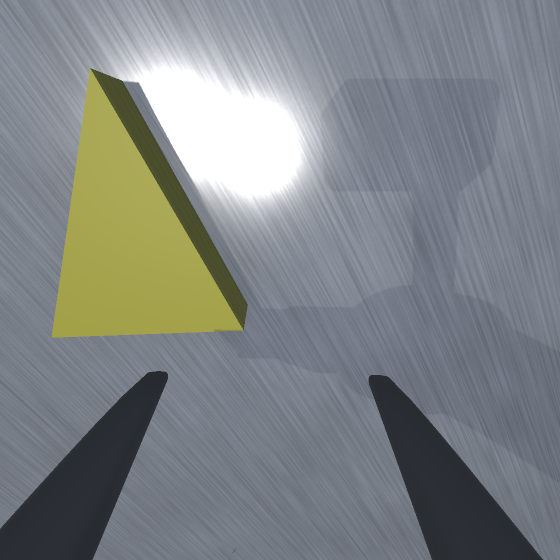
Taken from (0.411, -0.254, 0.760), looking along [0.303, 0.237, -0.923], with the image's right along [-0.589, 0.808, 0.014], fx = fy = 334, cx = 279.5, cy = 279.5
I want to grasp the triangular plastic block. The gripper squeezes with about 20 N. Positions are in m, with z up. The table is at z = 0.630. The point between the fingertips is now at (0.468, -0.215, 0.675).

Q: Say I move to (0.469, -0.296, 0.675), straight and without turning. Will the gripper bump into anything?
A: No

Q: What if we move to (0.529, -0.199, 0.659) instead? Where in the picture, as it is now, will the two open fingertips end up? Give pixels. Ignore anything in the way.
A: (141, 464) and (290, 465)

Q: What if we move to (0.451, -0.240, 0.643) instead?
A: (154, 256) and (326, 261)

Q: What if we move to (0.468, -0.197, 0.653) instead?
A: (226, 360) and (388, 363)

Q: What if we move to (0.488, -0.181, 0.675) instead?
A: (223, 458) and (399, 460)

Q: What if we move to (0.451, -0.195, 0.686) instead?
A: (250, 395) and (473, 399)
